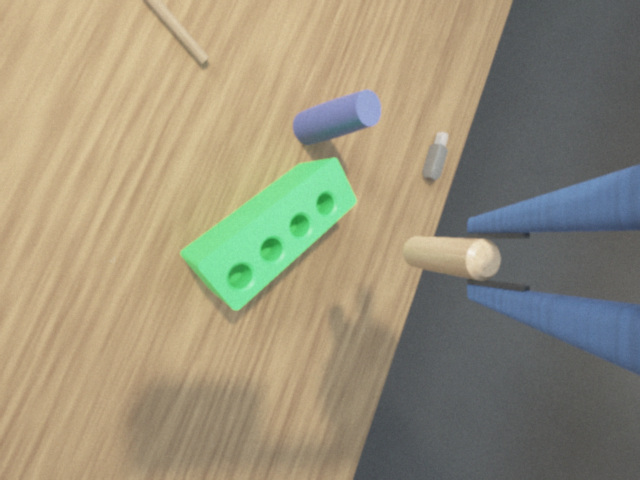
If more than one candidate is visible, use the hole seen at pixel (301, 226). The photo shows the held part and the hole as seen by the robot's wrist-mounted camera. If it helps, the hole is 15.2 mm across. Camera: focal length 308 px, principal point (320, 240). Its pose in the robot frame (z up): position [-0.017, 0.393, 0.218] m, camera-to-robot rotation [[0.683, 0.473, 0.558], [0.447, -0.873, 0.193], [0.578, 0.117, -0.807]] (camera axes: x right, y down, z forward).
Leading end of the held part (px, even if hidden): (414, 251)
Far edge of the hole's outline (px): (310, 227)
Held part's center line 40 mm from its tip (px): (481, 259)
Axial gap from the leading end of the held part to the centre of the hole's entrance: 83.3 mm
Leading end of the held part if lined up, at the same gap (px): (401, 241)
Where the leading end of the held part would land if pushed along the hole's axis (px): (313, 233)
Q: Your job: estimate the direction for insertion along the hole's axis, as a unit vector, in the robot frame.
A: [0.00, 0.00, -1.00]
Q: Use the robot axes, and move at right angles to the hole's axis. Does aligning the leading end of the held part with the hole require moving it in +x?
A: No
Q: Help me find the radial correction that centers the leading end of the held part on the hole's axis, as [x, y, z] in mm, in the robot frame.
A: [-11.2, -0.5, 0.0]
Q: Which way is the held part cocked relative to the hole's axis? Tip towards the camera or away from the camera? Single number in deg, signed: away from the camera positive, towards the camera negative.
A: +20
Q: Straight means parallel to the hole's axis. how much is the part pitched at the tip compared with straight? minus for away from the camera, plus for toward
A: -20°
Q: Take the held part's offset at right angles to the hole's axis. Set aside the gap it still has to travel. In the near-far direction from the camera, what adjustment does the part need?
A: Move it nearer the camera.
